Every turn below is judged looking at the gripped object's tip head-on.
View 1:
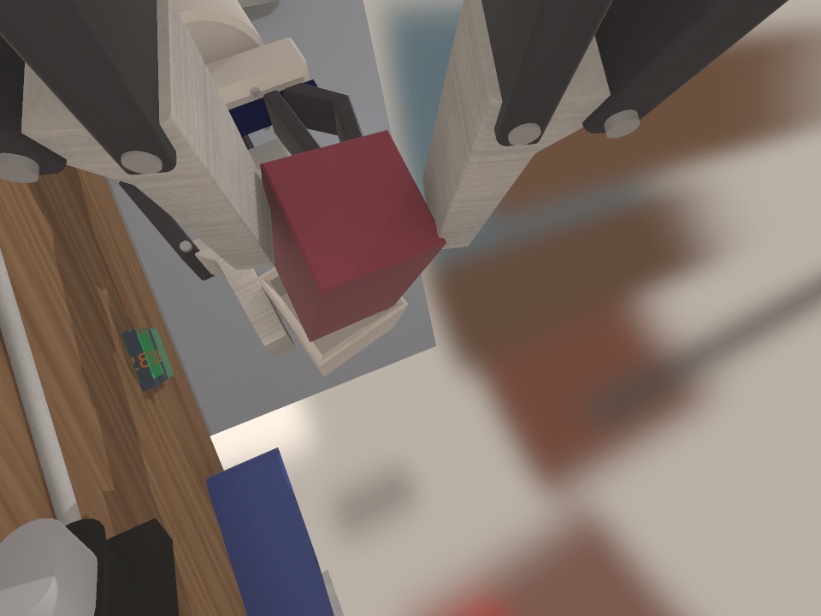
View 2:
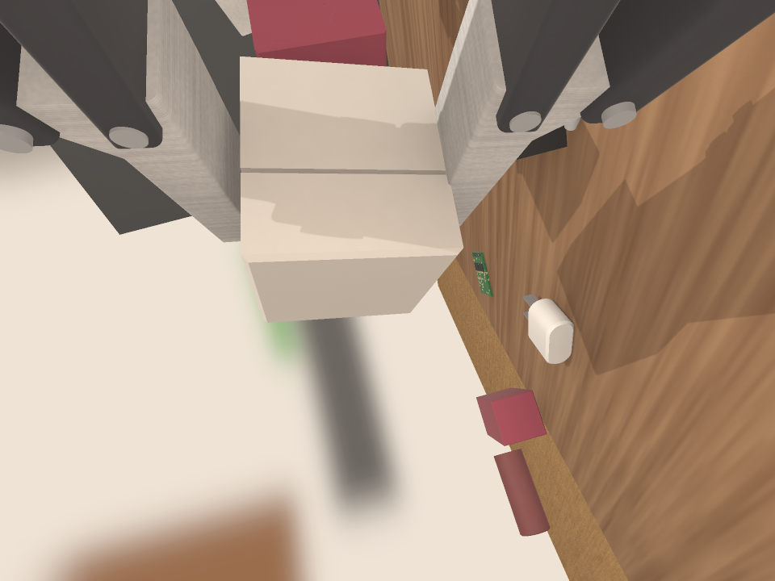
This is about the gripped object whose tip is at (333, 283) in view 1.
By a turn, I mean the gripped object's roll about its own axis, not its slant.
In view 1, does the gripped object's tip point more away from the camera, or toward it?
Away
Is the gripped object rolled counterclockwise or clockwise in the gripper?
Clockwise
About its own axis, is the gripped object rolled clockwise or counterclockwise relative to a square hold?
Clockwise
